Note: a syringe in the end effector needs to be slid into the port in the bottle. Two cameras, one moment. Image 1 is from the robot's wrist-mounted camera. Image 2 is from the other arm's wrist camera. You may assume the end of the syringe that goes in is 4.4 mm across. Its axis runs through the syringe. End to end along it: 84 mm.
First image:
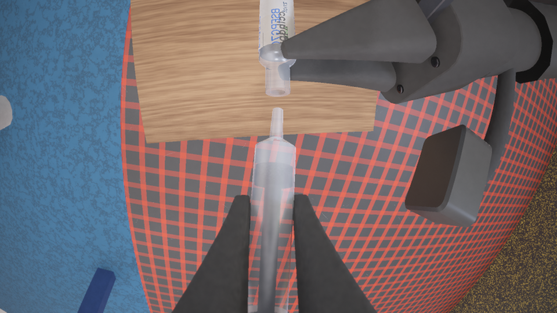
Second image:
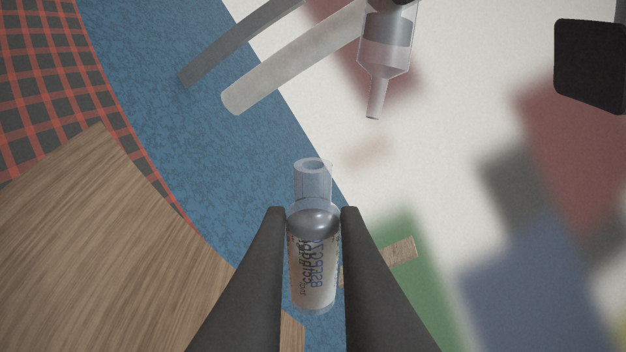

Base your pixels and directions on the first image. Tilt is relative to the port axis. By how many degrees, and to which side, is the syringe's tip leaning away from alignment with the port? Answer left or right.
4 degrees, right
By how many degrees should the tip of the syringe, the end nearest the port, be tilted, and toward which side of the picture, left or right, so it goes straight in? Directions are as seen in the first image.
4° to the left
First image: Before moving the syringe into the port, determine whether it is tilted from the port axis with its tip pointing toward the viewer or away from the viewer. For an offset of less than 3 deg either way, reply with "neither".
away
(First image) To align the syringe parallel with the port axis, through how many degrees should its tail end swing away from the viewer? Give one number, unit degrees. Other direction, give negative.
9
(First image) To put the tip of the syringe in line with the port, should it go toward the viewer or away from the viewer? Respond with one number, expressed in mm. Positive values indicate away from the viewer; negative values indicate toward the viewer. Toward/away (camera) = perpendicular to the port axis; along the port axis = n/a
15.3
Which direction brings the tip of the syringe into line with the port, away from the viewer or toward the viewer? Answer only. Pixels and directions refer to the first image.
away
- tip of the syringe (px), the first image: (277, 109)
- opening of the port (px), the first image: (277, 92)
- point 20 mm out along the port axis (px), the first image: (278, 139)
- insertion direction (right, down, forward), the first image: [-0.01, -0.99, 0.13]
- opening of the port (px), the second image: (313, 164)
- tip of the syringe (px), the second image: (372, 118)
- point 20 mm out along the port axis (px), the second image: (313, 89)
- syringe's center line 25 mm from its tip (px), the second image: (389, 22)
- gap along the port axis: 12.7 mm
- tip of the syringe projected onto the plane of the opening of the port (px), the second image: (369, 163)
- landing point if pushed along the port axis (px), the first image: (277, 76)
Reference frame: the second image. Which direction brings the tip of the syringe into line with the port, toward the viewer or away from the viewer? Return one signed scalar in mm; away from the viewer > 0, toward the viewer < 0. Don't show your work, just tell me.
-2.7
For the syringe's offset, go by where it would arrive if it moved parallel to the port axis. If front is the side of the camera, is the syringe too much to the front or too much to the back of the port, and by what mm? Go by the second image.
Too much to the back, 2.7 mm.
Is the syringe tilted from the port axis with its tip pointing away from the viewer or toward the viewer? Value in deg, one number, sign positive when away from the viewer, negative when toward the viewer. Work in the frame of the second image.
-5
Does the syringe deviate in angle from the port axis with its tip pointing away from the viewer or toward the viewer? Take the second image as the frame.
toward
